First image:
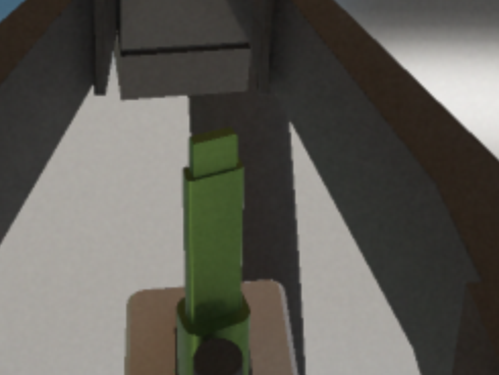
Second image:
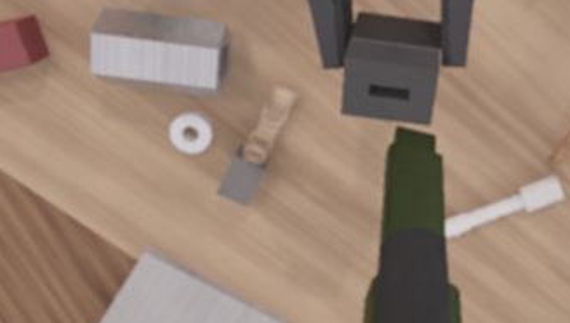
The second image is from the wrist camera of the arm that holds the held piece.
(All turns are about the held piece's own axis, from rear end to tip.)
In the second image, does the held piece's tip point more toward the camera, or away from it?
Away
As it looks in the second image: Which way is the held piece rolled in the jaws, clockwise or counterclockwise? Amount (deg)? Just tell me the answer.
Clockwise, 17 degrees
